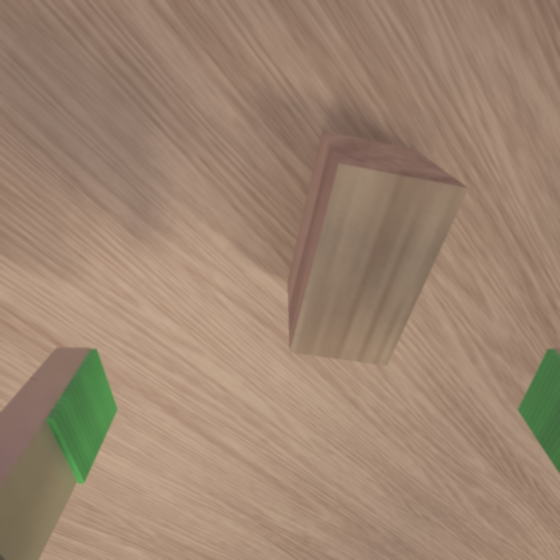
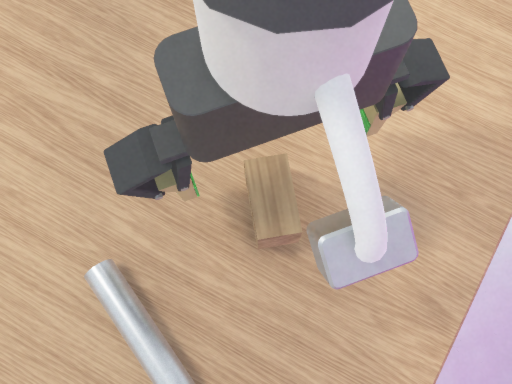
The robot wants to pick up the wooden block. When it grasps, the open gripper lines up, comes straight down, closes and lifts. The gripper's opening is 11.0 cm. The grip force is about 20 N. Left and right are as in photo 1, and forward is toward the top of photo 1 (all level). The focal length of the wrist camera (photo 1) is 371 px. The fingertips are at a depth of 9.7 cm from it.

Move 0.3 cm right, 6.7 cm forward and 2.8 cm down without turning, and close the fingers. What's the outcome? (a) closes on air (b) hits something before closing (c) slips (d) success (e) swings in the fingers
a

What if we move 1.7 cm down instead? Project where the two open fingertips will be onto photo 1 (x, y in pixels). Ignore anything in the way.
[131, 338] and [498, 338]

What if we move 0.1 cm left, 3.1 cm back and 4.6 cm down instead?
[169, 348] and [438, 348]

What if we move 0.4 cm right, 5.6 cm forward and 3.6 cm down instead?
[126, 128] and [540, 128]
